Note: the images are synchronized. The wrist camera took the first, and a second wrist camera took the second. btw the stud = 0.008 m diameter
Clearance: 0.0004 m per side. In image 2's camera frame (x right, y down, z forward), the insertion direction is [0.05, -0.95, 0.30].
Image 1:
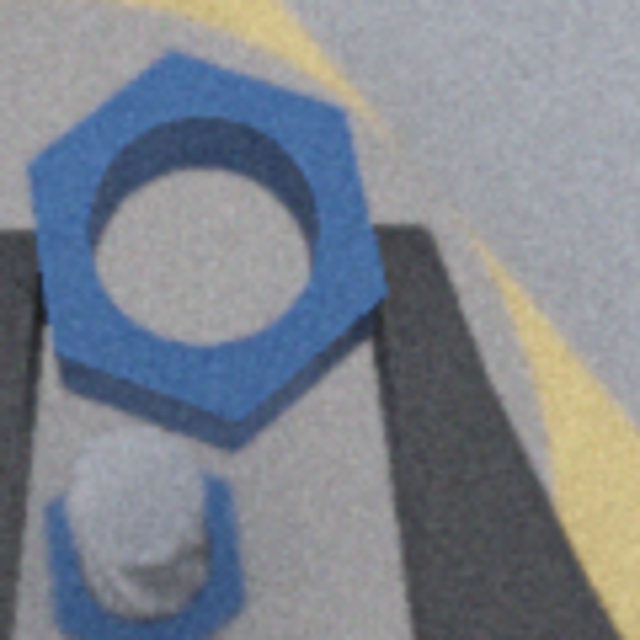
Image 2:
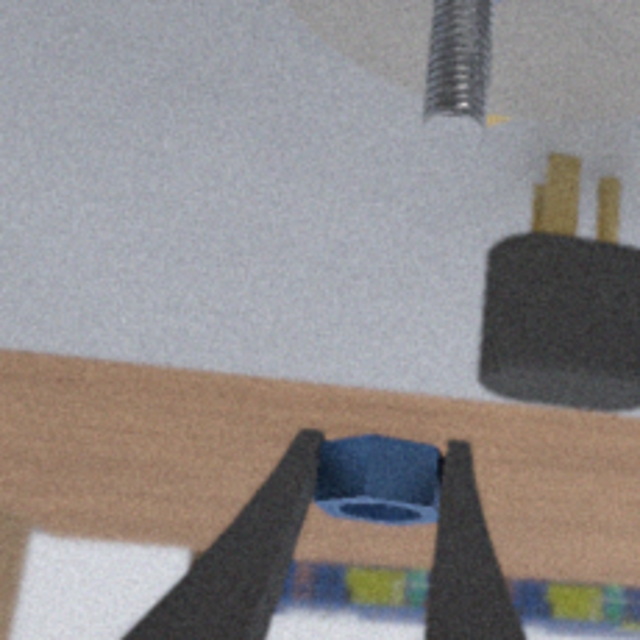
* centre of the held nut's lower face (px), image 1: (202, 274)
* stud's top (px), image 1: (133, 490)
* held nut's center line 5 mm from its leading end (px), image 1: (203, 240)
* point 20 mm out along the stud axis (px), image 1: (120, 417)
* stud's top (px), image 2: (452, 133)
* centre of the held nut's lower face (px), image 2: (387, 451)
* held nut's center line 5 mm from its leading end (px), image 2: (382, 496)
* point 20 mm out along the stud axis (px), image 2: (438, 288)
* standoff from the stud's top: 39 mm
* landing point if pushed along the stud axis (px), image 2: (418, 138)
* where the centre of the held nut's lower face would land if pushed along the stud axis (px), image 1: (204, 456)
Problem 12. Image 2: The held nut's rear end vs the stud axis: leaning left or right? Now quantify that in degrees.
0.6 degrees left
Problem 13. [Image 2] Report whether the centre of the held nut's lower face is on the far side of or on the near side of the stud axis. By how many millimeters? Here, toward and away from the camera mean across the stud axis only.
2 mm to the far side
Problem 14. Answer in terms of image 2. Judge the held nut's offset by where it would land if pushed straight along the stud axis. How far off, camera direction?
2 mm too far from the camera.
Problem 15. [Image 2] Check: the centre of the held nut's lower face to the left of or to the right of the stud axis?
left
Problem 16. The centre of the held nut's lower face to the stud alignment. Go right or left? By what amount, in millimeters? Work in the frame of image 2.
4 mm right
